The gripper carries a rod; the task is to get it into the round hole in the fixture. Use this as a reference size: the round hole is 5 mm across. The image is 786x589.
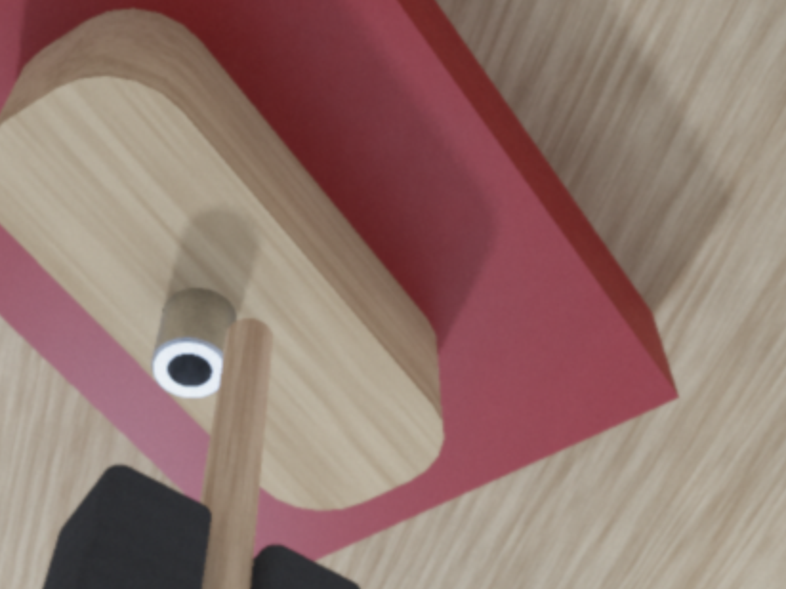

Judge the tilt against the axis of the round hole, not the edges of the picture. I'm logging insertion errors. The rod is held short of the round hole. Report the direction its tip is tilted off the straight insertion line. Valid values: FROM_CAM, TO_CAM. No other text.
FROM_CAM
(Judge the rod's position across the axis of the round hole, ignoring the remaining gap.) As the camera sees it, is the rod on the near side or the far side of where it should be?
the near side
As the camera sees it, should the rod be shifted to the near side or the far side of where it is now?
the far side
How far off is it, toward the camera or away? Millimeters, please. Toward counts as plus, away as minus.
+9.3 mm
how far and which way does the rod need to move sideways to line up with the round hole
5.4 mm left
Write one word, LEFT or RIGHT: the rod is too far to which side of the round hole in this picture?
RIGHT
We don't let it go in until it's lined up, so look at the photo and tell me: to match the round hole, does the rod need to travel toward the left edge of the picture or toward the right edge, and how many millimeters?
Toward the left edge, 5.4 mm
